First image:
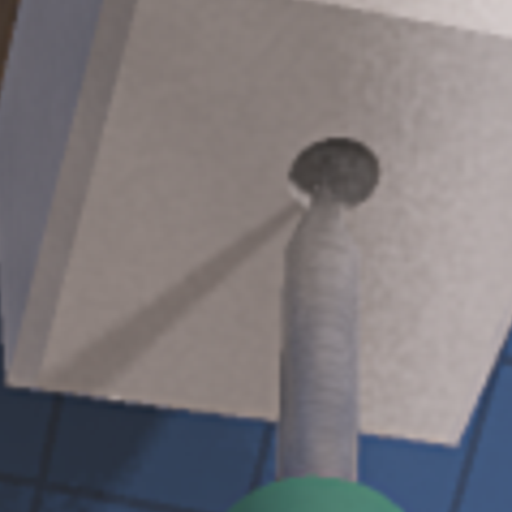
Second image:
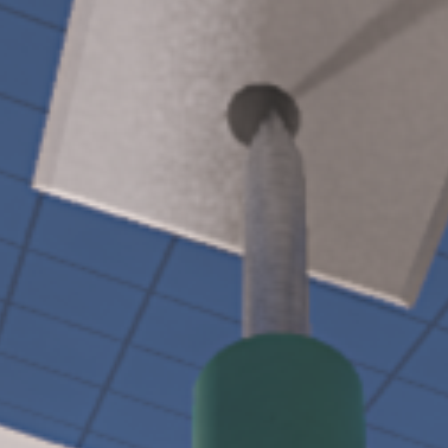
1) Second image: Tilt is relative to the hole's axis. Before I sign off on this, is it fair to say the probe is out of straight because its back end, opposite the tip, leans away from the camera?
Yes

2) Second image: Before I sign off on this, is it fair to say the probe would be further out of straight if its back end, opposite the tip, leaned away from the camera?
Yes

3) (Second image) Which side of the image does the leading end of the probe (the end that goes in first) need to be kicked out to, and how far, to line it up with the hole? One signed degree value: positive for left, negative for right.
-8°

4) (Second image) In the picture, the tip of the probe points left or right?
left

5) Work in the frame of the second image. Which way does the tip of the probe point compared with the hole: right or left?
Left

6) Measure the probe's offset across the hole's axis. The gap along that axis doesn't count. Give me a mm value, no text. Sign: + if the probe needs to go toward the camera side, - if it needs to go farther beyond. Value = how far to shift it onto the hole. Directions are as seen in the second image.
-0.8

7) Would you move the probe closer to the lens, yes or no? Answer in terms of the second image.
No

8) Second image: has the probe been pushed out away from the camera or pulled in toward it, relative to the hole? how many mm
pulled in toward the camera, 0.8 mm
